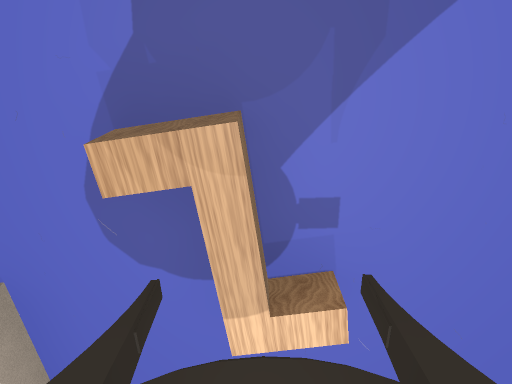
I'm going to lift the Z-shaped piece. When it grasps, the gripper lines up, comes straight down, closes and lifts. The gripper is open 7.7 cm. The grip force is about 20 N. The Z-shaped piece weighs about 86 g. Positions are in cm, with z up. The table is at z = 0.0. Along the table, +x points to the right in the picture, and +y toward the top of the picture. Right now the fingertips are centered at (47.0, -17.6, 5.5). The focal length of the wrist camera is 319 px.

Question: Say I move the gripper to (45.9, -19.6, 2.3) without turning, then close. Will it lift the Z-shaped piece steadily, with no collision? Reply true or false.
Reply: true

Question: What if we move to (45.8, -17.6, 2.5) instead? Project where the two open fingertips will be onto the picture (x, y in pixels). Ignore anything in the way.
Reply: (153, 246) and (315, 241)

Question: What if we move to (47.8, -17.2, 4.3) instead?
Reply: (187, 261) and (372, 257)

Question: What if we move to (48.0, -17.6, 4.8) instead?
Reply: (188, 276) and (378, 271)

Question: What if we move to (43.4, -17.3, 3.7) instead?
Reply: (87, 255) and (264, 251)

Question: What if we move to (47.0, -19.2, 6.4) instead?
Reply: (159, 336) and (363, 331)
